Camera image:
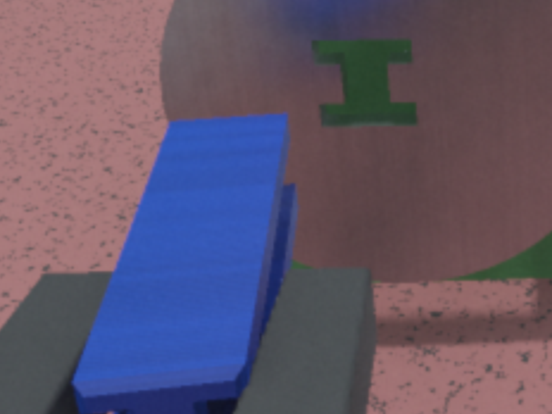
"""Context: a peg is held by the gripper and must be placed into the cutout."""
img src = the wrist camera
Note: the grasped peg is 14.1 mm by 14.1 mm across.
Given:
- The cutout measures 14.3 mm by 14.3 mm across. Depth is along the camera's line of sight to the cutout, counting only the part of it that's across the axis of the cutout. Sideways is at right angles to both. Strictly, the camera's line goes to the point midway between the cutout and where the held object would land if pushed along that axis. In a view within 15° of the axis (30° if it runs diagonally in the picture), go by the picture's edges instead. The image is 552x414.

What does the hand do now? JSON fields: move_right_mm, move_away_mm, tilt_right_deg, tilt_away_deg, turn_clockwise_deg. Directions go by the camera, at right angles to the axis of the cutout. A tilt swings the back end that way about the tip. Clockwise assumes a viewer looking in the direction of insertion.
{"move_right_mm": 11.7, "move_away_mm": -6.2, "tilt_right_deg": -7, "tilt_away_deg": 4, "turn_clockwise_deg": -1}

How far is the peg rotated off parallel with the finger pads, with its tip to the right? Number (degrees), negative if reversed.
-7.9

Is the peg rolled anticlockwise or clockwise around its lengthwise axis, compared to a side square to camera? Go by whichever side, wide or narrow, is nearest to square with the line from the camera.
anticlockwise
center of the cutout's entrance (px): (365, 83)
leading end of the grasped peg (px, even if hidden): (236, 162)
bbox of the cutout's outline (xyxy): [312, 39, 416, 127]
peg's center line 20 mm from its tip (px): (215, 250)
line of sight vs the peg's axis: 30.4°
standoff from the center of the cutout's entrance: 21.3 mm
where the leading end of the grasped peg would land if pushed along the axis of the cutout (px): (274, 88)
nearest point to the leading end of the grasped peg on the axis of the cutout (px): (340, 156)
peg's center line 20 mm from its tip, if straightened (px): (190, 252)
